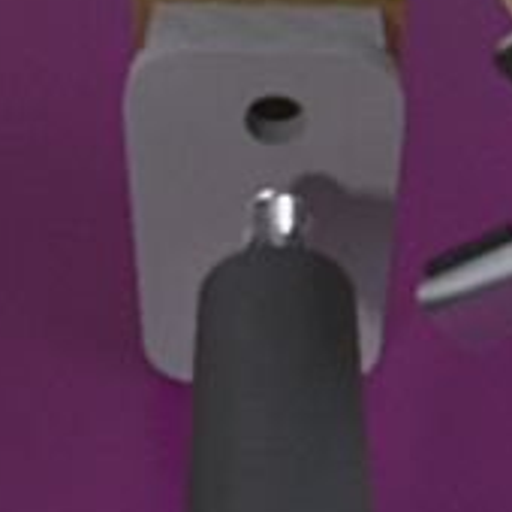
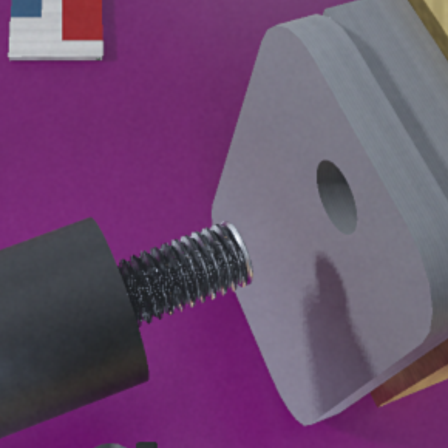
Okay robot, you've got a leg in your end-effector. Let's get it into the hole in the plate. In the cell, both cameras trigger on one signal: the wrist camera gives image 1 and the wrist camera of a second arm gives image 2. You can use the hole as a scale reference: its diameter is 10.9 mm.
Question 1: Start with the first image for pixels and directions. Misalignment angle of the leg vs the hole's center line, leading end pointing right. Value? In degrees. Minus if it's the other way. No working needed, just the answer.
-2
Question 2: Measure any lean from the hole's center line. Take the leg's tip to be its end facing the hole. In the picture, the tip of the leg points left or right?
left
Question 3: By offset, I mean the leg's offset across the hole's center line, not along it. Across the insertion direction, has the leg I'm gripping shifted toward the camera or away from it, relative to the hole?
It has shifted away from the camera.
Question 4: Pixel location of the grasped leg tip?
[276, 211]
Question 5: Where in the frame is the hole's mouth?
[275, 120]
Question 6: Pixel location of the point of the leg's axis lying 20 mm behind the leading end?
[277, 309]
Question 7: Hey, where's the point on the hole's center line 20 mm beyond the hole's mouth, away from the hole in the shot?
[272, 201]
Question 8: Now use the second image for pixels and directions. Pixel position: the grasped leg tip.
[238, 252]
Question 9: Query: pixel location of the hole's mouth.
[336, 197]
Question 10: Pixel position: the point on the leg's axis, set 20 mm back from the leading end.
[107, 301]
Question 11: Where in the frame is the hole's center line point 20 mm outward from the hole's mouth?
[203, 241]
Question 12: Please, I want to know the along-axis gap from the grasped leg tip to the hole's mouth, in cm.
1.38
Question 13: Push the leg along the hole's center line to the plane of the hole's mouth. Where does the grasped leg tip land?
[323, 222]
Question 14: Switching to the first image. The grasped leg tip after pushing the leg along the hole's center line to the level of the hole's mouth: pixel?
[278, 156]
